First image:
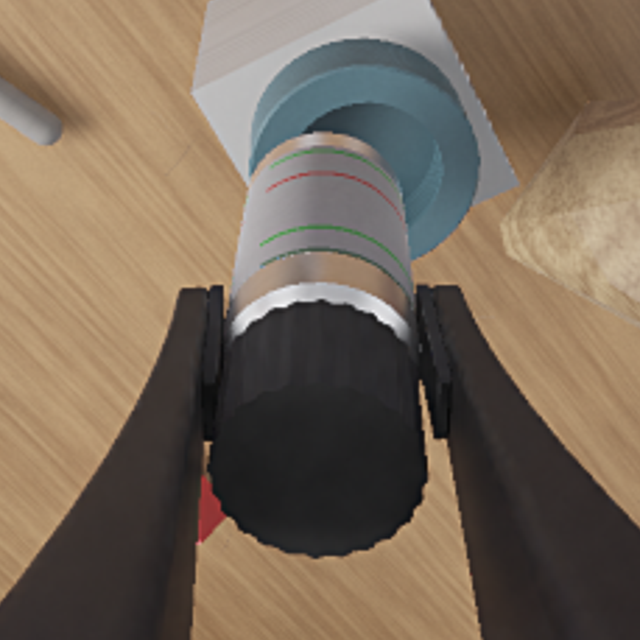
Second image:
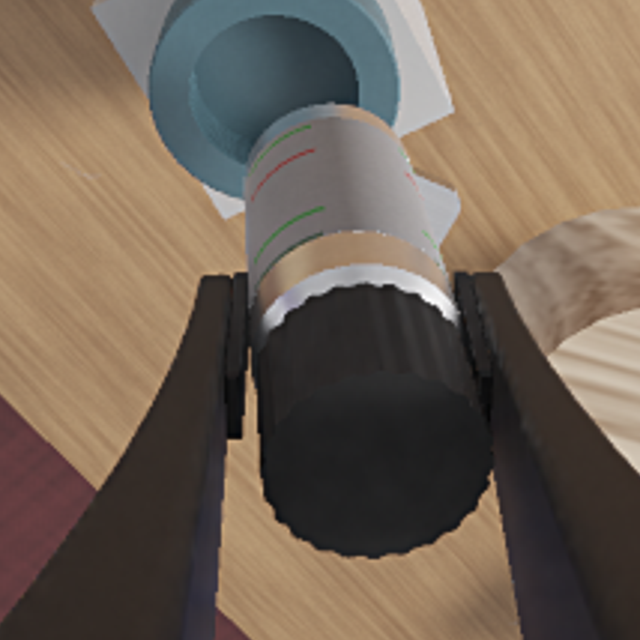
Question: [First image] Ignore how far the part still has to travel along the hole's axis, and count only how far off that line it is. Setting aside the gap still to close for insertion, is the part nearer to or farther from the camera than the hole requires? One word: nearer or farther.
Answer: nearer

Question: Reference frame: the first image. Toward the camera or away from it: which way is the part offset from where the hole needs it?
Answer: Toward

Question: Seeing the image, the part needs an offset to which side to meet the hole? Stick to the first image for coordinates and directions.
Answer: The right

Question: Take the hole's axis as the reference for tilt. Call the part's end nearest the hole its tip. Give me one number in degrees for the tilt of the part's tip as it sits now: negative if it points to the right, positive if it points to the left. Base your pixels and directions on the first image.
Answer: -4°
